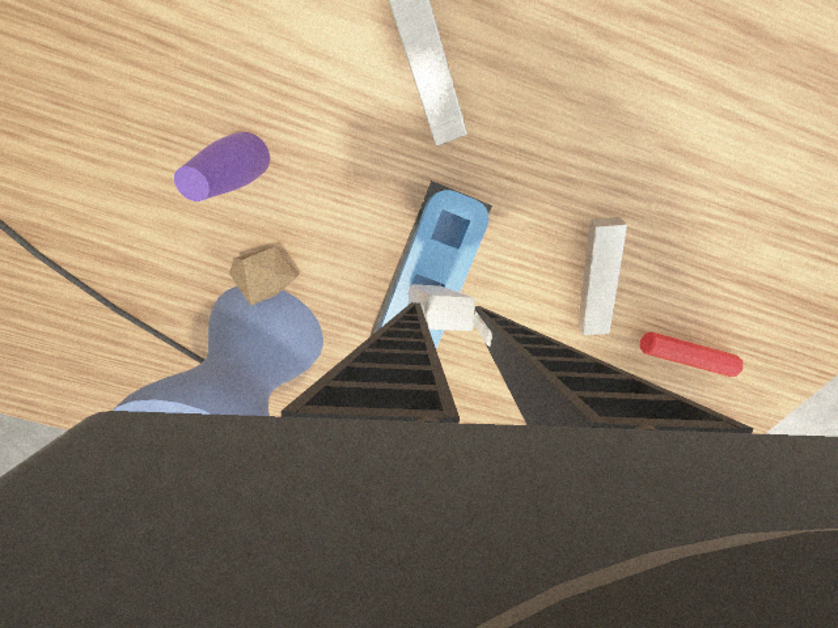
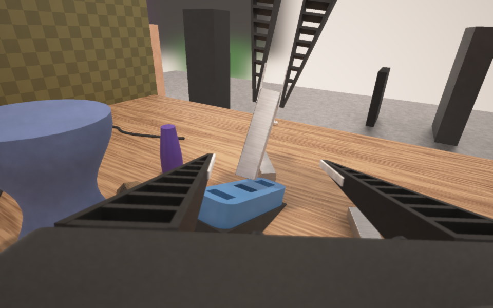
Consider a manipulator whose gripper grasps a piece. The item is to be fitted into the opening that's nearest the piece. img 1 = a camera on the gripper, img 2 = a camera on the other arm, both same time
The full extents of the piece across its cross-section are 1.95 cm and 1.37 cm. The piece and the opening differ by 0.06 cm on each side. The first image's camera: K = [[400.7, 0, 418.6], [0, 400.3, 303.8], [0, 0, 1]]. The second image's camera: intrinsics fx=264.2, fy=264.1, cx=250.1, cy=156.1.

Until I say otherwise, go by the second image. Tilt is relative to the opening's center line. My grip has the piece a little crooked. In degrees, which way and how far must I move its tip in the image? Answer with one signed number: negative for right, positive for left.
-4°
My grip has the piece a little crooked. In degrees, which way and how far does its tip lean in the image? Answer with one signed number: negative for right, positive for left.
4°
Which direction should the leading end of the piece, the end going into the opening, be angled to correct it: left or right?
right
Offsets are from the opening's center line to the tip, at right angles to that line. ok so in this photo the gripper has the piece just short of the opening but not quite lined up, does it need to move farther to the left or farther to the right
farther to the right
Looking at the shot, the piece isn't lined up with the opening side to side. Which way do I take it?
Right
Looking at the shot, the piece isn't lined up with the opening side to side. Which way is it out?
Left
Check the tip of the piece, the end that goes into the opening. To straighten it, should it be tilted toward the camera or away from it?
Away from it
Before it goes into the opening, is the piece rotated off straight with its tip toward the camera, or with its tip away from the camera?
It's rotated with its tip toward the camera.
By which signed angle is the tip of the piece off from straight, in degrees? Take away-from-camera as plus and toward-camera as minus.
-8°
